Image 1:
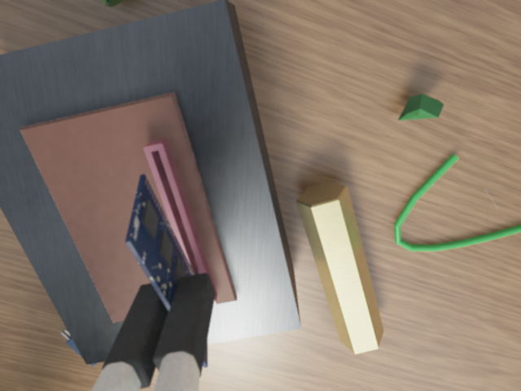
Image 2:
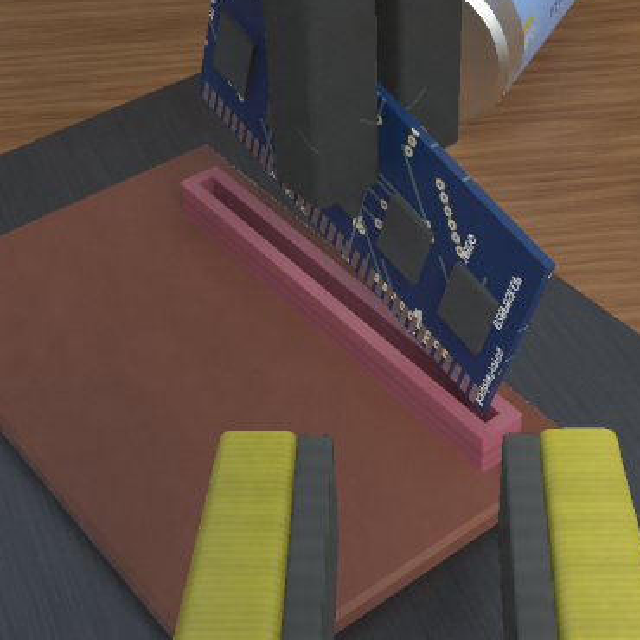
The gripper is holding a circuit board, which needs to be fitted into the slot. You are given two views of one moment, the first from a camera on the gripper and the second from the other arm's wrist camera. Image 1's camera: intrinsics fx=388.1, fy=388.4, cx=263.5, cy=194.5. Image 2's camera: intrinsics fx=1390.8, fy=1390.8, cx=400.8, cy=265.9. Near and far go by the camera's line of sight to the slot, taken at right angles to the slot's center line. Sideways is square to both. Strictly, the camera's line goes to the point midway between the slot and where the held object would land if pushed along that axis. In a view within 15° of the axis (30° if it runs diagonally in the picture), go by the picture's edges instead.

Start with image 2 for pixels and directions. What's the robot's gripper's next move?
Tilt the circuit board's tail end 12° left and 10° to the far side, pivoting on its leading end. Then slide it straight in.
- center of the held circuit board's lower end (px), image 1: (178, 245)
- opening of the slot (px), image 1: (183, 233)
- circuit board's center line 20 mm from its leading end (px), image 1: (175, 285)
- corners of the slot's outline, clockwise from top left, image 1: (151, 152), (158, 150), (209, 300), (203, 302)
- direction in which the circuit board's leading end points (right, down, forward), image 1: [-0.12, -0.61, 0.78]
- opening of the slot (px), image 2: (334, 287)
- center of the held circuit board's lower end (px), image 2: (333, 240)
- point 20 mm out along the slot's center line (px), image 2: (329, 185)
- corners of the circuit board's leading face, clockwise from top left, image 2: (202, 99), (211, 96), (482, 401), (474, 405)
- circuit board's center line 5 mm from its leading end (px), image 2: (339, 219)
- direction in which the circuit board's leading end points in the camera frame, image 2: [-0.21, 0.63, 0.74]
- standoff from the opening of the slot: 10 mm
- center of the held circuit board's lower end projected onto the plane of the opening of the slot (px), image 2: (335, 287)
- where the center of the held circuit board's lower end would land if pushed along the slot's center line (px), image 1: (183, 233)
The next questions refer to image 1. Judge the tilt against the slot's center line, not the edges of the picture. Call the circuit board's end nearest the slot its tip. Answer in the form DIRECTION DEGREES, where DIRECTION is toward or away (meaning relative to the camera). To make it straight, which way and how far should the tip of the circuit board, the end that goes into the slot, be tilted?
away 10
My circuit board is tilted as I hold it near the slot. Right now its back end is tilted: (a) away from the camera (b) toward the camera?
a
